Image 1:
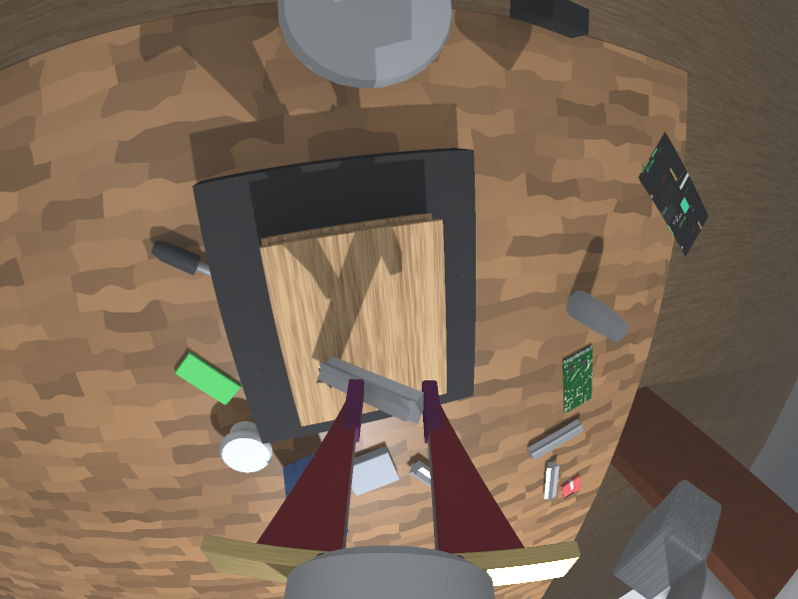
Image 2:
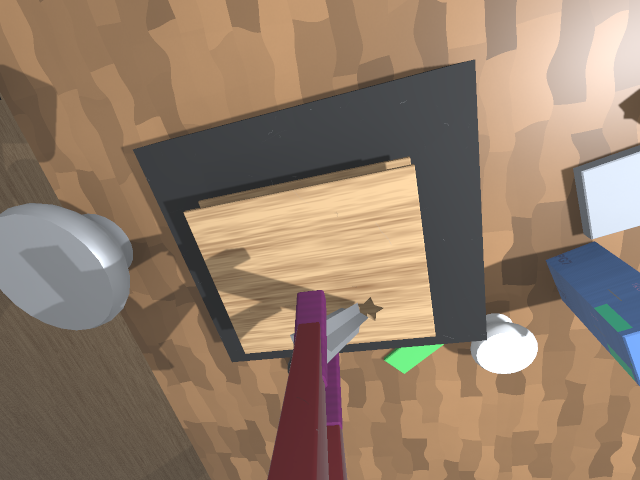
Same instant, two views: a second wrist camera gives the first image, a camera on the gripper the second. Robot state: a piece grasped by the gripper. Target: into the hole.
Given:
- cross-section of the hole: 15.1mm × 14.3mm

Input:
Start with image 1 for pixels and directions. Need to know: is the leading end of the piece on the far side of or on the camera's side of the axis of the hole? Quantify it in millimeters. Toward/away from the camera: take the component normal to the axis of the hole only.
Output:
camera's side, 7 mm
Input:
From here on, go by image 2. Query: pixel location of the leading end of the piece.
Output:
(353, 317)
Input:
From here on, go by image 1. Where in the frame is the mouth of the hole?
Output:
(328, 376)
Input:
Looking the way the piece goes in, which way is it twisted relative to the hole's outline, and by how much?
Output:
Clockwise, 4.8°
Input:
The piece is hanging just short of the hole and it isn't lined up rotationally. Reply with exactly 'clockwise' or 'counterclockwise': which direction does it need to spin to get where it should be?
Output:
counterclockwise
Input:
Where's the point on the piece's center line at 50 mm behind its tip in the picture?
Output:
(397, 401)
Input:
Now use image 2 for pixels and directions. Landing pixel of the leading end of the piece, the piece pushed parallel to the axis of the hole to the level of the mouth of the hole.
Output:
(353, 311)
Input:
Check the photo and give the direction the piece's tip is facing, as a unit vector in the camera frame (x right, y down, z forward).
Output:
[0.33, 0.06, 0.94]
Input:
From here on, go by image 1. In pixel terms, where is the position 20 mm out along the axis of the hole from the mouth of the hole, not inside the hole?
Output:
(334, 398)
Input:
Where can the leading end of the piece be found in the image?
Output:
(327, 369)
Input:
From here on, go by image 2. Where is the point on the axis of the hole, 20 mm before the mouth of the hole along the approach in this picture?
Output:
(368, 338)
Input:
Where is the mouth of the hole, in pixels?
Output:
(368, 309)
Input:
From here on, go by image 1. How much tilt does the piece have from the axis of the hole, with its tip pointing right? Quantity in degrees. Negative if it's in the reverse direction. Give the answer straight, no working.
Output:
-30.4
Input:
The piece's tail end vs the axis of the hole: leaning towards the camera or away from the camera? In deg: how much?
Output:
towards, 5.3 deg
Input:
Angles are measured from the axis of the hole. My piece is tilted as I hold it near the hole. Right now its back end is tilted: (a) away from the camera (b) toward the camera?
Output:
b
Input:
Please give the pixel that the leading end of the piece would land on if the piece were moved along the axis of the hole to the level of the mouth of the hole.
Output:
(326, 365)
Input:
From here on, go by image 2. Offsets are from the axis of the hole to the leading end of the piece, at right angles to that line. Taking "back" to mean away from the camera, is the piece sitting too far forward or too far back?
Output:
too far back
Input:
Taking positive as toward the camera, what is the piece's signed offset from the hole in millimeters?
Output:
-2 mm
